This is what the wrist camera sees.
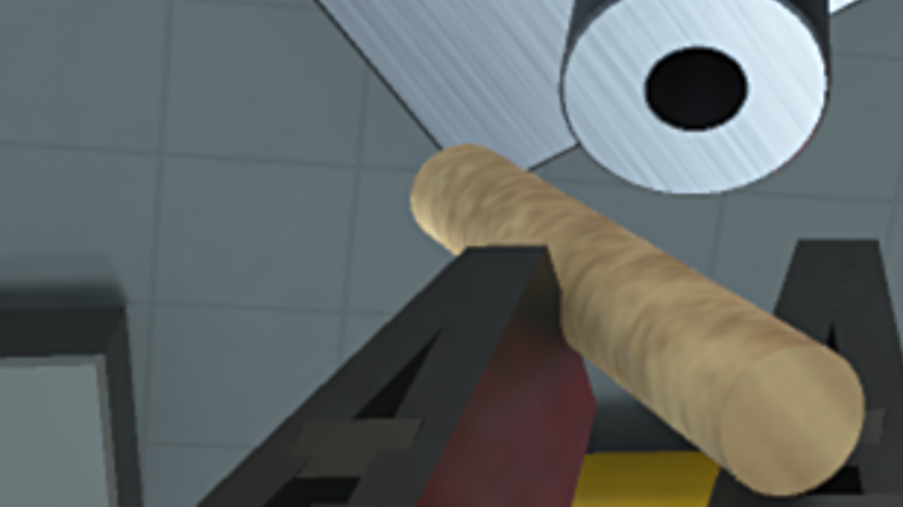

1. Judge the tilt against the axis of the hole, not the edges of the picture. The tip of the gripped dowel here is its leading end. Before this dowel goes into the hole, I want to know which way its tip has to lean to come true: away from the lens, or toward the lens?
Toward the lens

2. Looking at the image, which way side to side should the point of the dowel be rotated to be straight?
Right

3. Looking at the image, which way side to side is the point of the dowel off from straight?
Left

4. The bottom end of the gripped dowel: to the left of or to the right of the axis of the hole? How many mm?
left, 14.6 mm

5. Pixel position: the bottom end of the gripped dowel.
[462, 192]

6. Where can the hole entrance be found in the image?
[696, 89]

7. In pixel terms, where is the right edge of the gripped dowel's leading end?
[512, 194]

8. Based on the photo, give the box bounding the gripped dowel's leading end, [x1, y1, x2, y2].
[411, 144, 512, 241]

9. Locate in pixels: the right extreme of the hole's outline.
[748, 94]

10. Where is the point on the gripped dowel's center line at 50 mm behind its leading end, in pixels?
[695, 352]

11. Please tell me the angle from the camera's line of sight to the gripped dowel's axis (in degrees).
16°

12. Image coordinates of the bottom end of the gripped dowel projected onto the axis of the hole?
[689, 167]

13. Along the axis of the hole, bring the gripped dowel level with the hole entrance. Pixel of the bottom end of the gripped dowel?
[482, 111]
